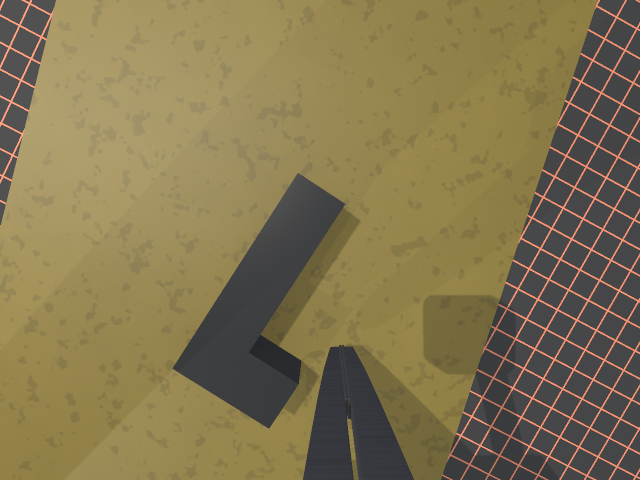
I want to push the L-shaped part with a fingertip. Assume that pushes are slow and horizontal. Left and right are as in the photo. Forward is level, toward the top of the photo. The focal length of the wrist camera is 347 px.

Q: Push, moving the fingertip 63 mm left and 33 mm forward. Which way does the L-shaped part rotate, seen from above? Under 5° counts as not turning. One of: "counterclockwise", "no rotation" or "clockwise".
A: clockwise
